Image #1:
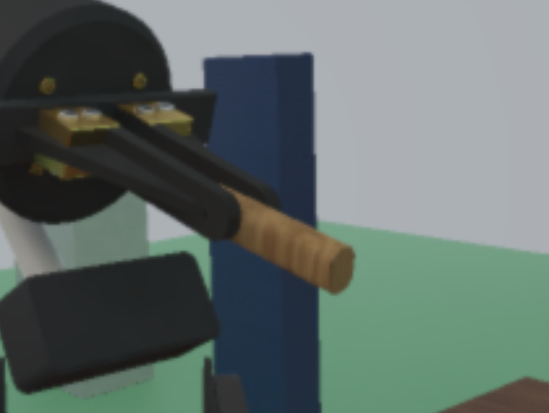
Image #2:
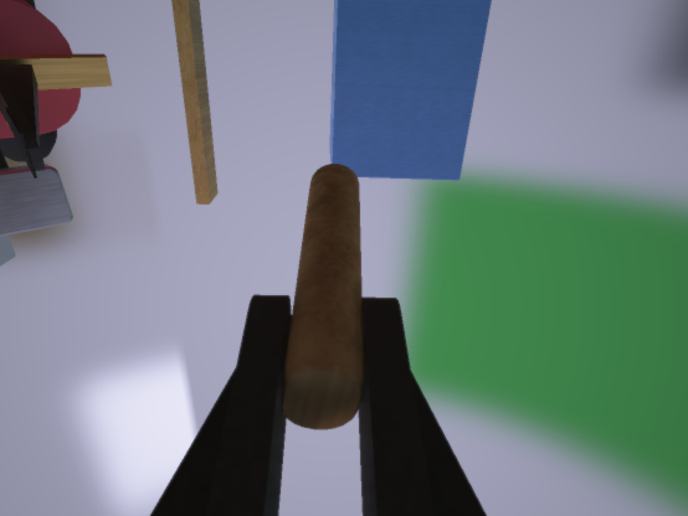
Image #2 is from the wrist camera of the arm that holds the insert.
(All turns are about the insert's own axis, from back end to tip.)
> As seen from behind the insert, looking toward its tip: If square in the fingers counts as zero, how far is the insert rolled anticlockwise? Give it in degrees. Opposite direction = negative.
-8
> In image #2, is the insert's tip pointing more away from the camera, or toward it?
Away
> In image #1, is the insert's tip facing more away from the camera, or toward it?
Toward
